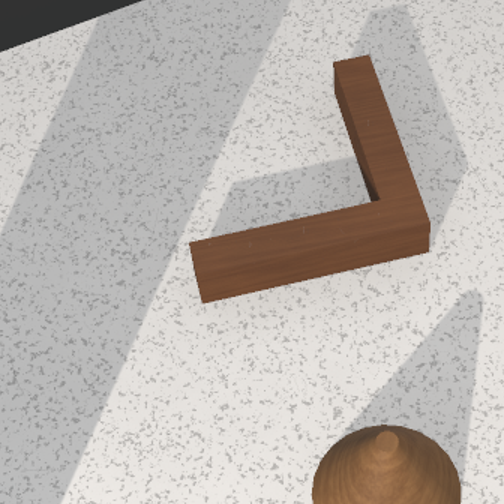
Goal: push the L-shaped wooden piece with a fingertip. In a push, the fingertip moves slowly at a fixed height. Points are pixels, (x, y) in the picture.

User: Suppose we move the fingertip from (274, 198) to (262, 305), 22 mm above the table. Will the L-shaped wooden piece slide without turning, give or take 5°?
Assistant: No.
